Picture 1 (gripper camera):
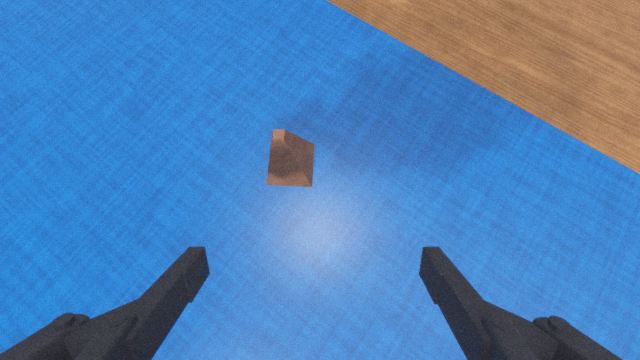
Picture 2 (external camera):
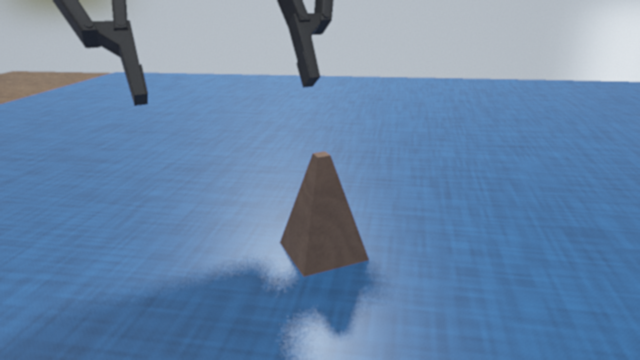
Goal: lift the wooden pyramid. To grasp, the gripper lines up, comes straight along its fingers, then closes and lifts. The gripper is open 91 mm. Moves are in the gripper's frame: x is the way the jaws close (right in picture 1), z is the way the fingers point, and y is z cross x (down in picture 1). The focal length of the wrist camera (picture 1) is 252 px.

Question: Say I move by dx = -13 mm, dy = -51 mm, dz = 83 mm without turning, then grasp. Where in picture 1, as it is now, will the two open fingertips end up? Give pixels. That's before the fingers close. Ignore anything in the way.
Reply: (230, 118) and (366, 117)

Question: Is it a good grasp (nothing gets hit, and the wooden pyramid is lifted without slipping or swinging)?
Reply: No.

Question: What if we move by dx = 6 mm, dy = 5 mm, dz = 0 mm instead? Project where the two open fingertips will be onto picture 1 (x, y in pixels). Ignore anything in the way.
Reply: (223, 270) and (433, 271)

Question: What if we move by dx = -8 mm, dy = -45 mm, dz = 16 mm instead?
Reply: (188, 148) and (400, 147)
